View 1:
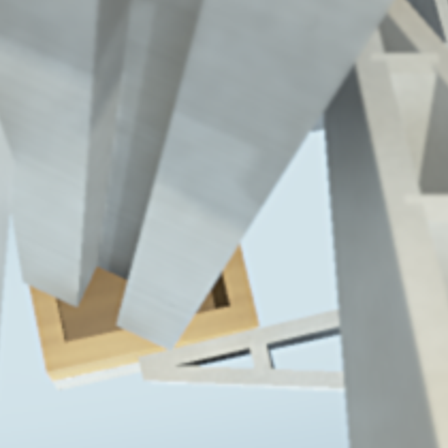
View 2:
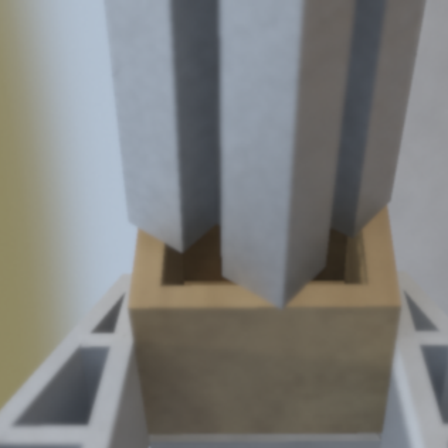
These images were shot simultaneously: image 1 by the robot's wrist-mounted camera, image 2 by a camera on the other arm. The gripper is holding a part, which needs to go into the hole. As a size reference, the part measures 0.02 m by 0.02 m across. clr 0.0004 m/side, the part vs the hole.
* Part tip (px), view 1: (130,243)
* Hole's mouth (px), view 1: (130,242)
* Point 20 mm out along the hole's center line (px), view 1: (133,215)
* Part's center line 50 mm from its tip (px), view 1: (155,139)
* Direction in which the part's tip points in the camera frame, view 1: [-0.05, 0.28, 0.96]
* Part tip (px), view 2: (261,211)
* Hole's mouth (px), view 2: (263,217)
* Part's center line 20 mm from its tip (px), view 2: (267,47)
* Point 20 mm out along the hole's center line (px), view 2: (262,50)
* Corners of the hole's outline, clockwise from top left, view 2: (172,158), (354,156), (368,284), (160,286)
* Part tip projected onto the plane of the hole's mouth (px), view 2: (261,217)
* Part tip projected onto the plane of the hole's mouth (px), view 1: (130,244)
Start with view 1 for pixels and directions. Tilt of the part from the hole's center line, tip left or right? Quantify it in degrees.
Left, 2°
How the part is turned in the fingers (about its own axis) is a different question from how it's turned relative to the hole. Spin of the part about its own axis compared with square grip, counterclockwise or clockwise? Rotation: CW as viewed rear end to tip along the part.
Clockwise
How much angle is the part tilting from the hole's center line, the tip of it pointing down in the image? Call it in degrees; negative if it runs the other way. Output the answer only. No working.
2
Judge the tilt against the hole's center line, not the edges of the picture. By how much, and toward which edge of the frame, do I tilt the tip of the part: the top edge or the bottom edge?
2° toward the top edge
